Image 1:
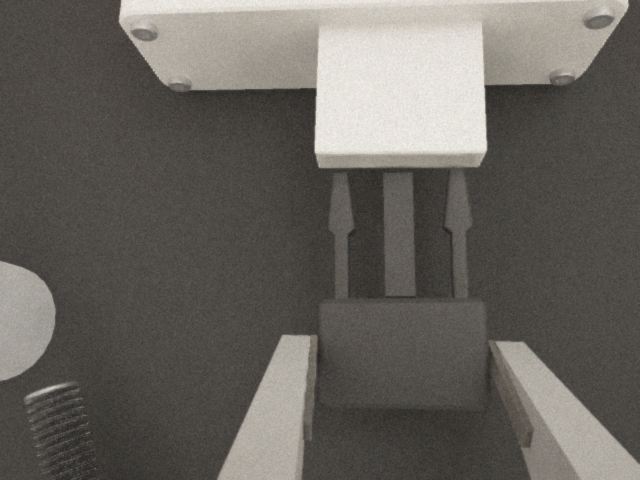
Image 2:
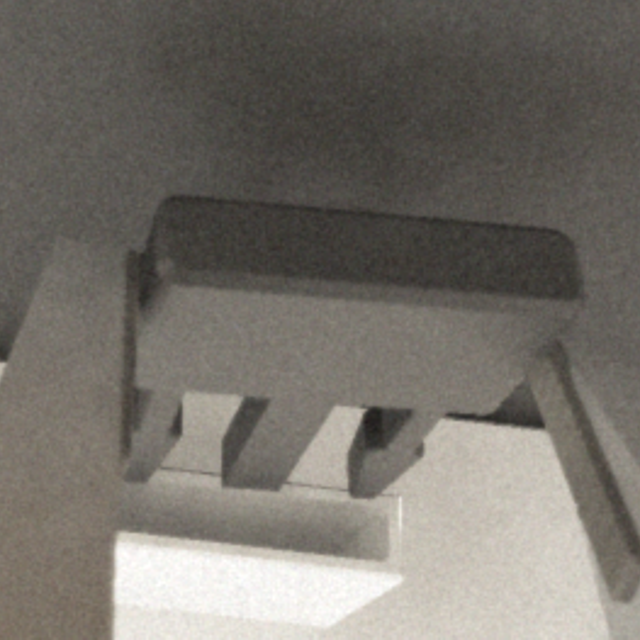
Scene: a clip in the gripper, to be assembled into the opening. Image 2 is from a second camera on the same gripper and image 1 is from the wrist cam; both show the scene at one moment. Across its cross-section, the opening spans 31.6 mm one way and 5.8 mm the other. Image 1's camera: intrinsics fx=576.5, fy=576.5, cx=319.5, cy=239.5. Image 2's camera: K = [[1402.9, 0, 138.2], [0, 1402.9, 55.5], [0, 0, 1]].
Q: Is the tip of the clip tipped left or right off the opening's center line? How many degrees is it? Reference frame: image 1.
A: Left, 1°
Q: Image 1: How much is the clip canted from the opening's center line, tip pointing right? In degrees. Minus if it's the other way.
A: -1
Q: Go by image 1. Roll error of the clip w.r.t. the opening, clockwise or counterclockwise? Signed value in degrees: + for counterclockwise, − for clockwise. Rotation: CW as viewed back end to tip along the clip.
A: 2
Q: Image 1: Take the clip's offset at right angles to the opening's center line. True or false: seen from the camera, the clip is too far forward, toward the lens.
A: False
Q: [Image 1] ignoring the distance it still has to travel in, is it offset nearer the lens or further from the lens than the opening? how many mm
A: further from the lens, 5.0 mm
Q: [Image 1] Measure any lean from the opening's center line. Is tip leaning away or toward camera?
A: toward
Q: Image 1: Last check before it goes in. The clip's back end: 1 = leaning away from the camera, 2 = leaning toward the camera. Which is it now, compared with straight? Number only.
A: 1
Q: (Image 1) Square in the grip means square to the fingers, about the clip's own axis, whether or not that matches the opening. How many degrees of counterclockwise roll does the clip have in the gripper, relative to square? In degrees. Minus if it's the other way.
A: 7
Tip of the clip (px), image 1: [397, 173]
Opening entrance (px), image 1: [398, 160]
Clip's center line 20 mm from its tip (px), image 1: [399, 264]
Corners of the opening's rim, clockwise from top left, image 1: [322, 156], [477, 155], [473, 165], [325, 166]
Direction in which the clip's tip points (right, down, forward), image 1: [0.00, -0.99, 0.15]
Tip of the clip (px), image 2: [248, 467]
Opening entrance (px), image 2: [245, 517]
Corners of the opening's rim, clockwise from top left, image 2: [100, 472], [389, 507], [390, 563], [95, 528]
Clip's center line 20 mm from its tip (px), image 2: [291, 394]
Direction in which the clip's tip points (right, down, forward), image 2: [-0.14, 0.58, 0.80]
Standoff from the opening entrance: 0.0010 m
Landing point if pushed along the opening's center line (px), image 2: [246, 470]
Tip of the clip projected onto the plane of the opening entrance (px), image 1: [397, 169]
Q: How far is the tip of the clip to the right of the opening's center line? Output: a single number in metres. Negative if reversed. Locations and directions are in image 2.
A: 0.0004
